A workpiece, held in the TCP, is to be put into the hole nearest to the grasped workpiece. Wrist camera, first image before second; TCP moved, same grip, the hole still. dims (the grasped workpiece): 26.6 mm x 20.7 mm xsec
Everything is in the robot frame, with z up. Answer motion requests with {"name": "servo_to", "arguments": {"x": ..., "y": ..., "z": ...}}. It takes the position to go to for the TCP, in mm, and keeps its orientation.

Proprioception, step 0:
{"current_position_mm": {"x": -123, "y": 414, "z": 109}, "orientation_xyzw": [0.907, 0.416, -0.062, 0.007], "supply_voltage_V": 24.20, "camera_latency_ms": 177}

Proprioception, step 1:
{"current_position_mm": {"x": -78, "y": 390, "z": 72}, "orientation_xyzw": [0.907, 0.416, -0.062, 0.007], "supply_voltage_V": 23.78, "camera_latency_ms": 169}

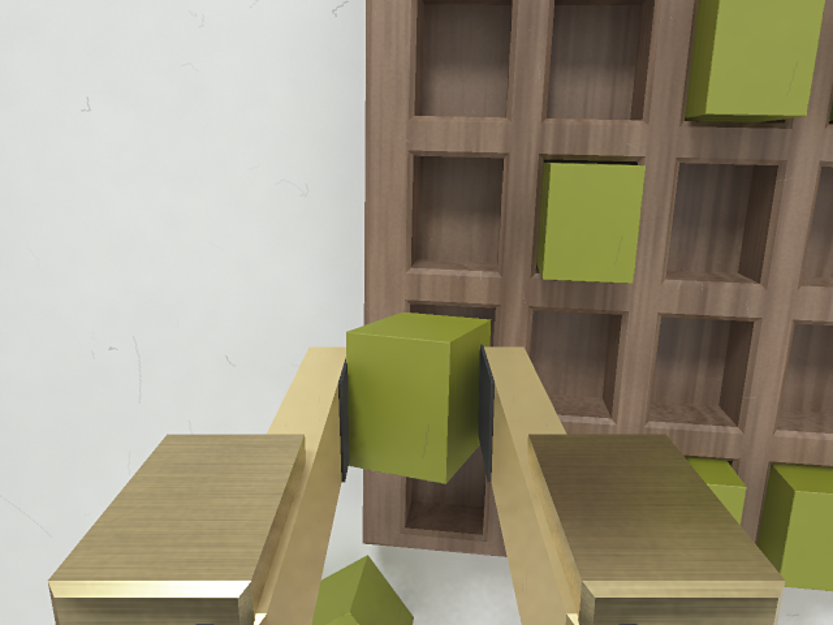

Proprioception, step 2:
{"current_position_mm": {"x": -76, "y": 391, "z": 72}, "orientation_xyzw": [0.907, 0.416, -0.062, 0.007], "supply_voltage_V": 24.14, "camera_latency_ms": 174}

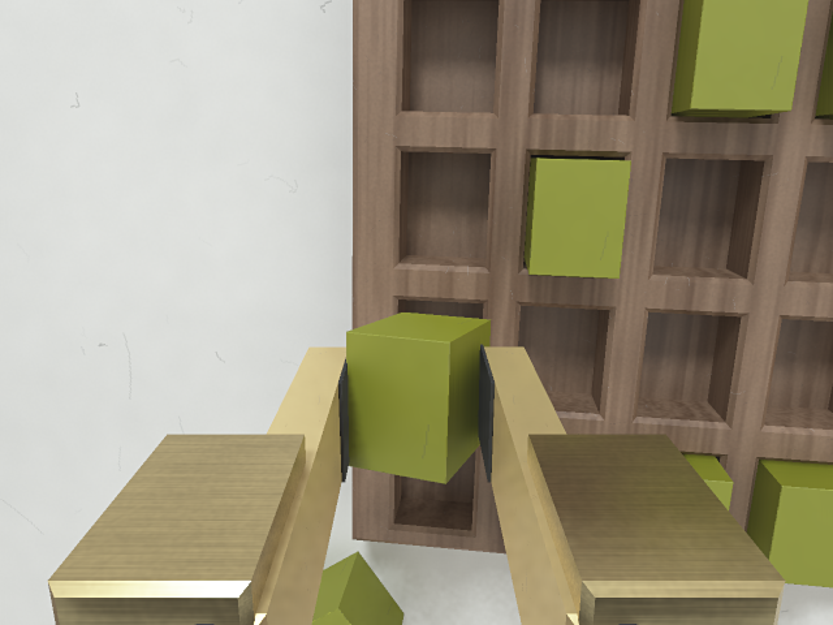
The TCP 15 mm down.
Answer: {"name": "servo_to", "arguments": {"x": -76, "y": 391, "z": 57}}
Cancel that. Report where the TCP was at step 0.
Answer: {"x": -123, "y": 414, "z": 109}
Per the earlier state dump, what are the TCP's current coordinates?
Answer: {"x": -76, "y": 391, "z": 72}
